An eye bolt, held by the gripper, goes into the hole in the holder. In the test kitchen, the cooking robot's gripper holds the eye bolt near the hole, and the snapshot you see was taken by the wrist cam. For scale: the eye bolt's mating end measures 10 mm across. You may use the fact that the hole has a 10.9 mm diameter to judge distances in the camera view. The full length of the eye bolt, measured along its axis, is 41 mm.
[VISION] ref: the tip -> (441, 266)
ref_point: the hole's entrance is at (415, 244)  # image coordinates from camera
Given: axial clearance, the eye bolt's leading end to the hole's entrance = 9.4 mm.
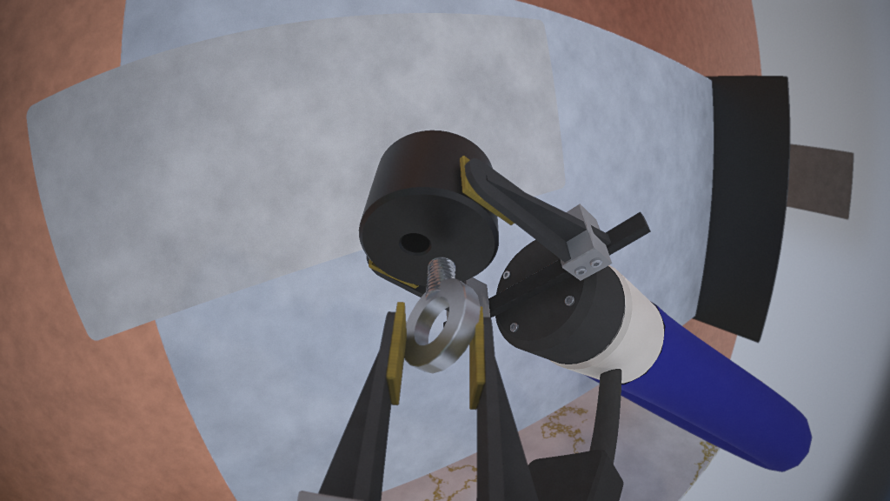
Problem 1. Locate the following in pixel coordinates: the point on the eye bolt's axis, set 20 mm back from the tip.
(439, 309)
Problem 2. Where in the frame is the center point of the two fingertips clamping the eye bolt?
(438, 321)
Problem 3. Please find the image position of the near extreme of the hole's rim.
(415, 234)
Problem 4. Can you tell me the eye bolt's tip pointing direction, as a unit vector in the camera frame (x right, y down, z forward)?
[0.04, -0.68, 0.73]
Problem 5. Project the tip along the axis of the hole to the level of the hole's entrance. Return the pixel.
(443, 247)
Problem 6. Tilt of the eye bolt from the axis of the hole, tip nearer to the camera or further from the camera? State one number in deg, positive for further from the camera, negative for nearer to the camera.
+5.0
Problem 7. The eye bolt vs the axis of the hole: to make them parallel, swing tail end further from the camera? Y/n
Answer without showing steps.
yes
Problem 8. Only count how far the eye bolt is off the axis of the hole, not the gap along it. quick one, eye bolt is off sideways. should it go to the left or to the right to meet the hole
to the left
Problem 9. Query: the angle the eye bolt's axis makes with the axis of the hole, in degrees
5.0°
